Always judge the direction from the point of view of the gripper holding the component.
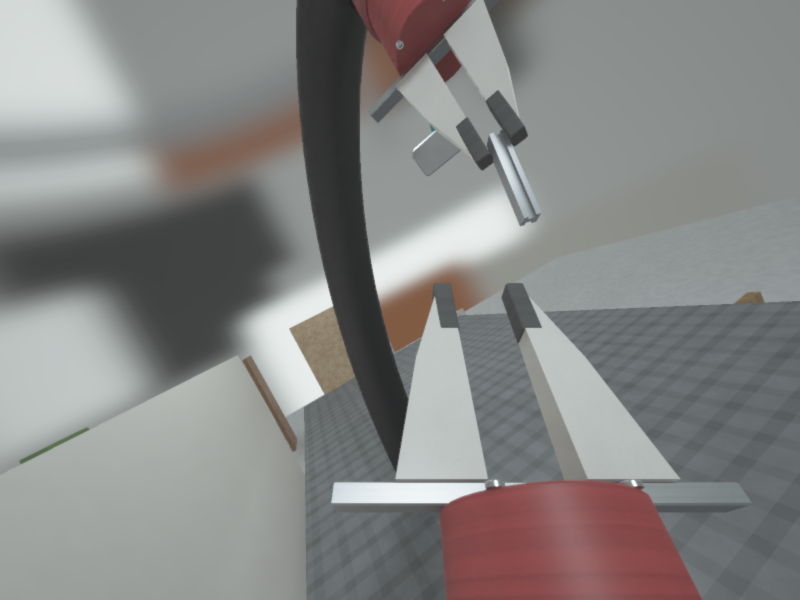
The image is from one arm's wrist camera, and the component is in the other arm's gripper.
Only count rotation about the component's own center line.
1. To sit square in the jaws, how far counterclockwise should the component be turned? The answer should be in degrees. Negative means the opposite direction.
-27
